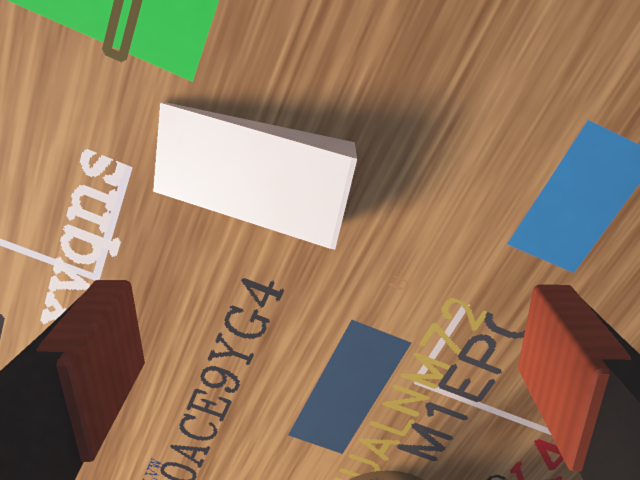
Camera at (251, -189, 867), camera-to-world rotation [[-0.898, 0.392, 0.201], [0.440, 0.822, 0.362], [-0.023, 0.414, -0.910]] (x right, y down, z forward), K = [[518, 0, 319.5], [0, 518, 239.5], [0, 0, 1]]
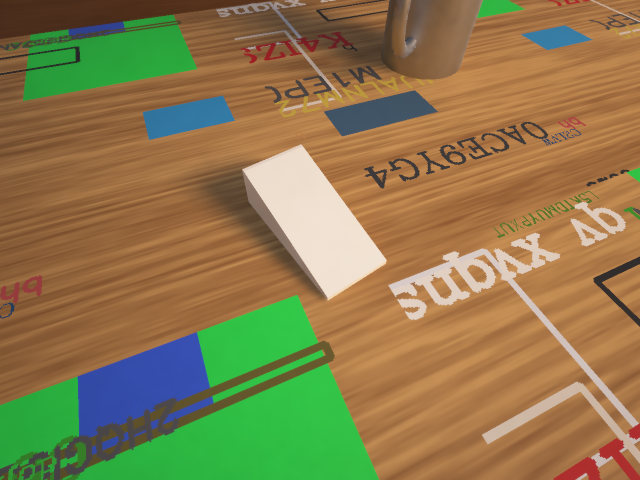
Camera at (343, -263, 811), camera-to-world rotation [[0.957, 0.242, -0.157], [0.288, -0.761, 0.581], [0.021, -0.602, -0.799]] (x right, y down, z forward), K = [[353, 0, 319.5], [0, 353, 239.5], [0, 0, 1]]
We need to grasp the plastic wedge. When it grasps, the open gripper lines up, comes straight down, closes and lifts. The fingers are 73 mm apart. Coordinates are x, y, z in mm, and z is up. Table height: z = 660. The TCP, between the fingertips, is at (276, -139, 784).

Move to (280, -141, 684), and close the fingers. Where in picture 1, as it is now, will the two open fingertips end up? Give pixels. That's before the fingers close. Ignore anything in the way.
(218, 169) and (418, 170)

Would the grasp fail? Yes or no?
Yes

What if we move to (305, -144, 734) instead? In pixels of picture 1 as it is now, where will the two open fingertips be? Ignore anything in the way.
(104, 248) and (358, 251)

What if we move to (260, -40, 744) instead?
(394, 469) and (621, 473)

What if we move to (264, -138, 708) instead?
(252, 179) and (480, 181)

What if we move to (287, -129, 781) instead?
(126, 368) and (478, 373)

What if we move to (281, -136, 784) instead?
(124, 343) and (502, 348)

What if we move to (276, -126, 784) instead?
(174, 371) and (543, 376)

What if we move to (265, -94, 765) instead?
(302, 401) and (593, 406)

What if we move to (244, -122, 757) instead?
(326, 266) and (636, 269)
